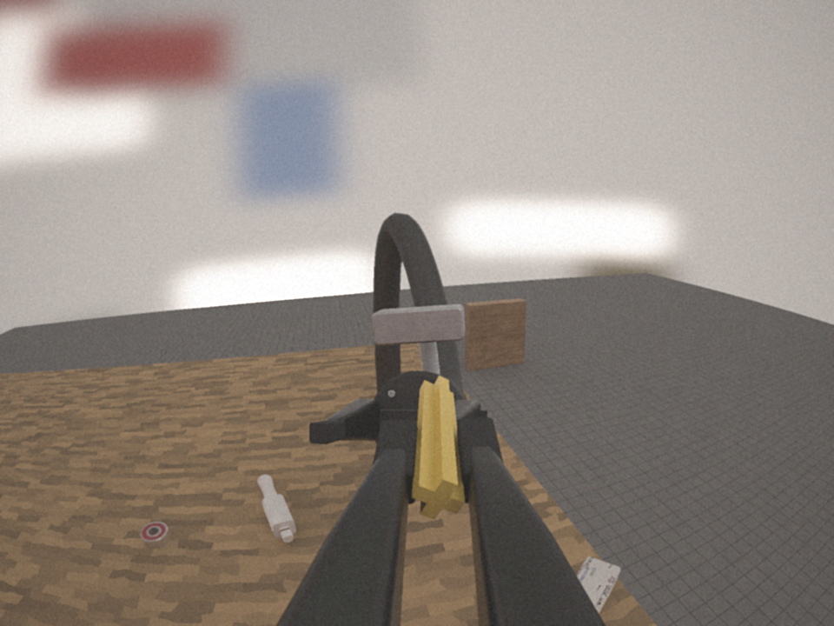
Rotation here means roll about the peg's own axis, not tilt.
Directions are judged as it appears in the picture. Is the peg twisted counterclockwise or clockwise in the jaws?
clockwise
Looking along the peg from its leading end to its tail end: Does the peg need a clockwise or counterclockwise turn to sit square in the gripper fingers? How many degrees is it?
27 degrees clockwise
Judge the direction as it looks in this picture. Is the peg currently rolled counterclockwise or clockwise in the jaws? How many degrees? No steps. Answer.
27 degrees clockwise
